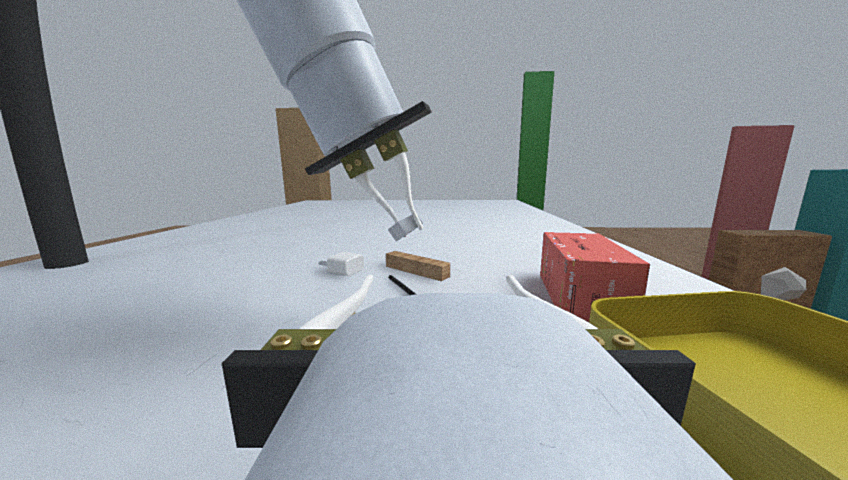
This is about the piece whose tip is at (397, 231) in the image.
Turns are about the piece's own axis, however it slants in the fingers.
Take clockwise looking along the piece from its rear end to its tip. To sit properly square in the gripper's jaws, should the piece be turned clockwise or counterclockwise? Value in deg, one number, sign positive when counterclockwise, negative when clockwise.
11
